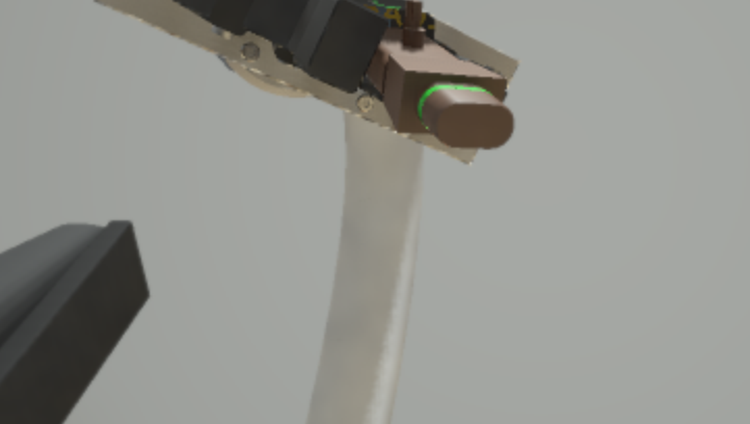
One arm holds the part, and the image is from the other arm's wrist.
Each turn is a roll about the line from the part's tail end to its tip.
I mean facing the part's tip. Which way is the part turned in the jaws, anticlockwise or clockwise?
Anticlockwise
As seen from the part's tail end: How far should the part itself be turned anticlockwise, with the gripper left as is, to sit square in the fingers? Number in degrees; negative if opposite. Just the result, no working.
20
